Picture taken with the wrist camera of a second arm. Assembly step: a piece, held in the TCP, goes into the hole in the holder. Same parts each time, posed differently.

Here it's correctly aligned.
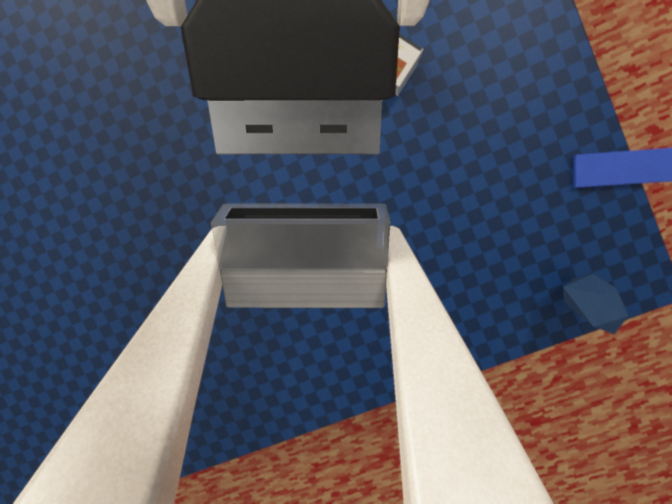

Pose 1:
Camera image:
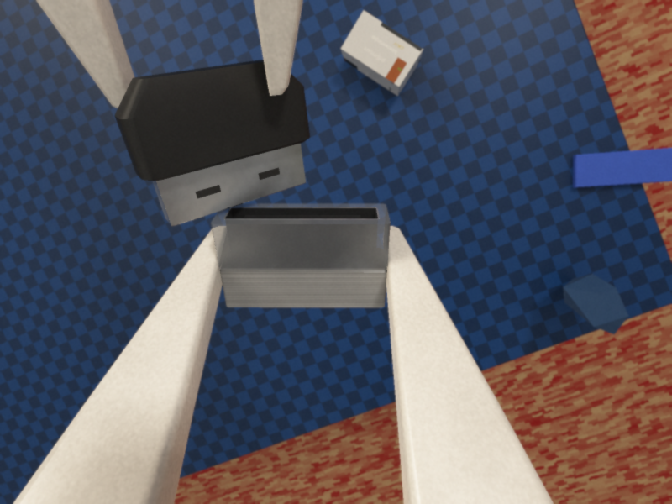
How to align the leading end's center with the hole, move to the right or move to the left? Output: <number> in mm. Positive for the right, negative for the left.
14

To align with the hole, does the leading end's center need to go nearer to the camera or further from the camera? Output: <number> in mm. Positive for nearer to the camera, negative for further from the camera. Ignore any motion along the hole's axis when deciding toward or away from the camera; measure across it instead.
7

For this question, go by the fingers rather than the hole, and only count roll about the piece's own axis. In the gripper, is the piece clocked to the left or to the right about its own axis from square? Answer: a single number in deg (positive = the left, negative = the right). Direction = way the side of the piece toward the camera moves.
-32
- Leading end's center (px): (240, 200)
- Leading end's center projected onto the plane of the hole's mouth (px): (241, 206)
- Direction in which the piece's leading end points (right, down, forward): [0.09, 0.86, 0.50]

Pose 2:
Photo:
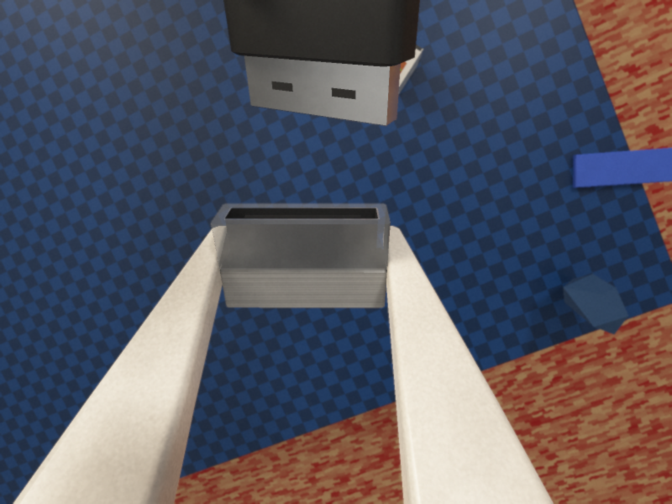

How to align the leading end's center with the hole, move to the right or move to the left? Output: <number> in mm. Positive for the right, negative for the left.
-5

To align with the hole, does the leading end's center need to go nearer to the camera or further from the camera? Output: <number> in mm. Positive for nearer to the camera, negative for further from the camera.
5
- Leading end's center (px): (319, 112)
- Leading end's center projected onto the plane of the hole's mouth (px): (322, 203)
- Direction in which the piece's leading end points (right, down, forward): [0.01, 0.83, 0.56]

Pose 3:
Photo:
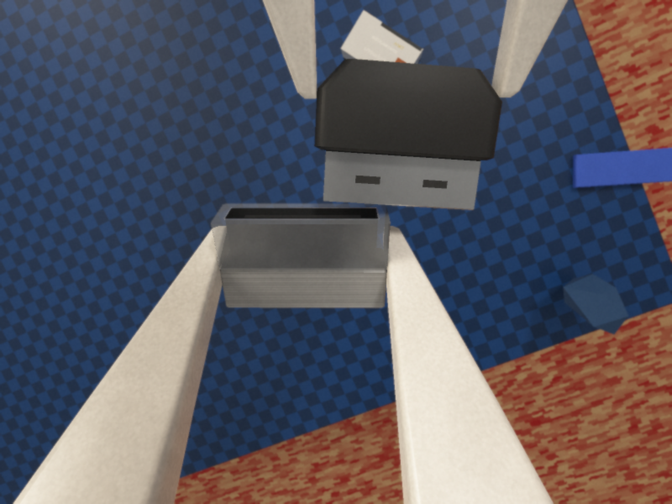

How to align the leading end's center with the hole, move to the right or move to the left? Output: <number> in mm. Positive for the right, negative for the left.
-22

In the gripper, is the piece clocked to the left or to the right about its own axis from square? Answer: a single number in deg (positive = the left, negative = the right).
-1
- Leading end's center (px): (397, 204)
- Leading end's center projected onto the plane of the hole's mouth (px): (396, 213)
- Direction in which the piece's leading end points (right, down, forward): [-0.06, 0.97, 0.23]

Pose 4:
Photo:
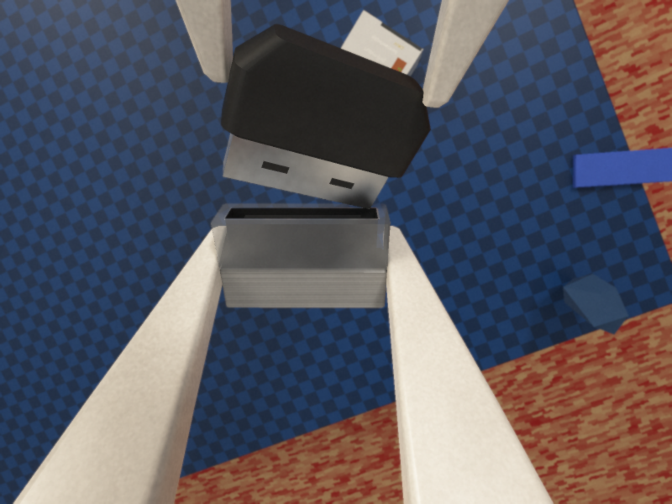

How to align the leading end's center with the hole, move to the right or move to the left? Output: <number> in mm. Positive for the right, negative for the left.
0

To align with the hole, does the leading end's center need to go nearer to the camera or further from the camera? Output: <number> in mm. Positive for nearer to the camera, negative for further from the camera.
0

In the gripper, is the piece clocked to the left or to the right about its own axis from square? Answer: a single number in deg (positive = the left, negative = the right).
-13
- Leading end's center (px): (300, 187)
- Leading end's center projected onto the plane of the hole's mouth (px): (302, 213)
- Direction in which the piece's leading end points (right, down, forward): [-0.39, 0.69, 0.62]

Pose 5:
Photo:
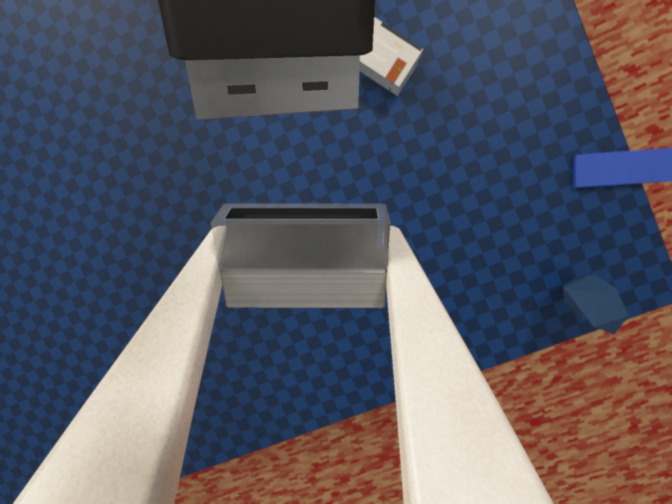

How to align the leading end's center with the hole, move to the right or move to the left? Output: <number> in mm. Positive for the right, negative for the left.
4

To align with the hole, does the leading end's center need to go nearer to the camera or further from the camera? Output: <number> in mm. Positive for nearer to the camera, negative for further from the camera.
5
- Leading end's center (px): (279, 111)
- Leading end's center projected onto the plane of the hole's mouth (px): (286, 205)
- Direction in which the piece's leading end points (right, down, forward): [-0.01, 0.83, 0.55]

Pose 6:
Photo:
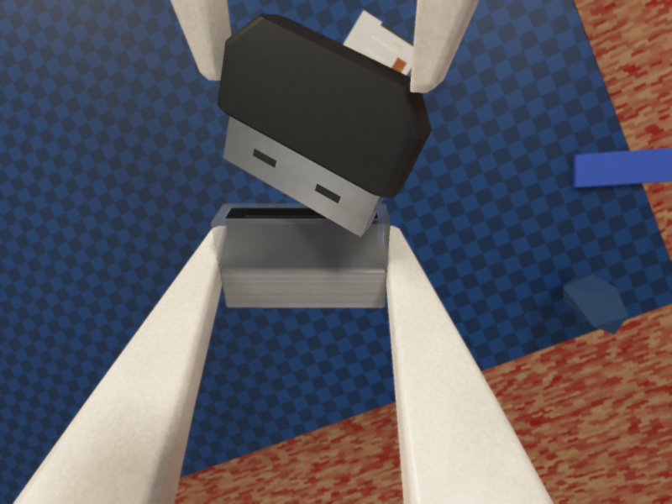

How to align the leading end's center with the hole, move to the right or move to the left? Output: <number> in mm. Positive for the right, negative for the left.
1

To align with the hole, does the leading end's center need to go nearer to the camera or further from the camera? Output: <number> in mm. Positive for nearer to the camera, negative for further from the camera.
-5

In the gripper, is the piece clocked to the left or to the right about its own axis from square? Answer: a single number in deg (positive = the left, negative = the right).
0
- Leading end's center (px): (295, 192)
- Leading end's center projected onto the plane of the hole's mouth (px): (297, 223)
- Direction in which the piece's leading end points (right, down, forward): [-0.32, 0.74, 0.60]
